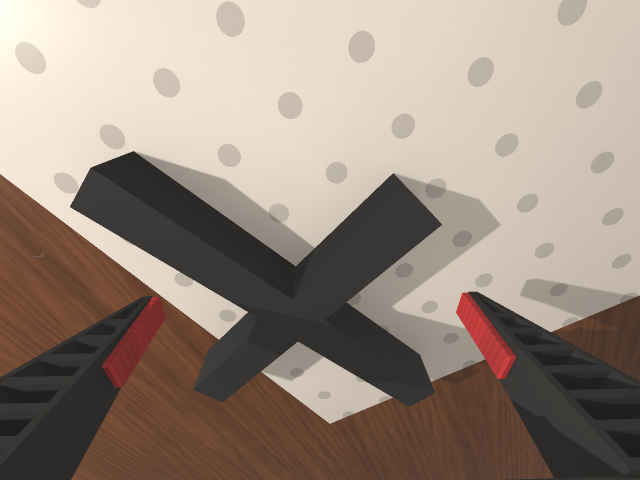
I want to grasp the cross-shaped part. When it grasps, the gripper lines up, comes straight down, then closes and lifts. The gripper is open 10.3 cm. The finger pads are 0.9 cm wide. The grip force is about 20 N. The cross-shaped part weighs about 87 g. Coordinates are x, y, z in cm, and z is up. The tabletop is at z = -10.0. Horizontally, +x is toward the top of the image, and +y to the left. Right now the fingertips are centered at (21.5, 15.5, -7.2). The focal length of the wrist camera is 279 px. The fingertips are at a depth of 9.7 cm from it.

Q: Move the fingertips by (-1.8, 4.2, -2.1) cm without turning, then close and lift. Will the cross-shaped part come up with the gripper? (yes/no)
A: no
